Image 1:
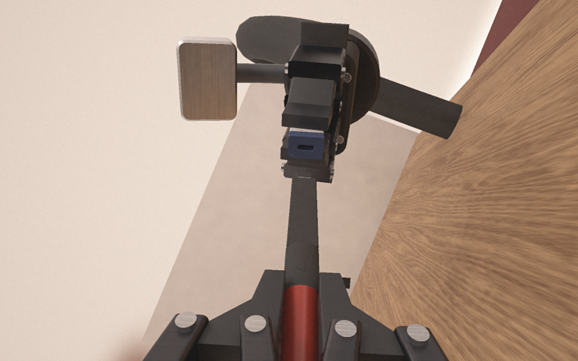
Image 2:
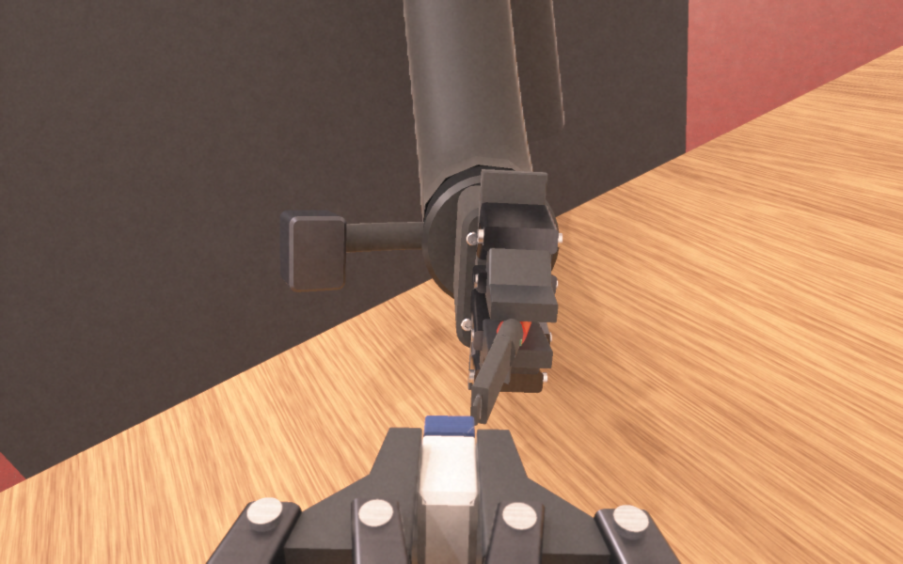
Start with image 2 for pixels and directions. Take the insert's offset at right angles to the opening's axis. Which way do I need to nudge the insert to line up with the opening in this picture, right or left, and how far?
Left, 5 mm
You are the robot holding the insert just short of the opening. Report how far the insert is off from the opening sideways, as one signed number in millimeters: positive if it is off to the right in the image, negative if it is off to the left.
+5 mm
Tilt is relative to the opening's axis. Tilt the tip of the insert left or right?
Right
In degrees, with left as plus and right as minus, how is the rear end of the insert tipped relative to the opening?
-14.0°
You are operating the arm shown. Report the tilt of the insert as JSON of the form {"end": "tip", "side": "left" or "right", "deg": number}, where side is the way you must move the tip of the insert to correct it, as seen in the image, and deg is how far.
{"end": "tip", "side": "right", "deg": 14.0}
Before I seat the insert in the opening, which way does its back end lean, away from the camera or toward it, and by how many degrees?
Away from the camera, by 1.8 degrees.
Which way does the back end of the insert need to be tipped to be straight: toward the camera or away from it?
The back end needs to be tipped toward the camera.
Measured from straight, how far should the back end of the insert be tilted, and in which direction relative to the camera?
1.8°, toward the camera
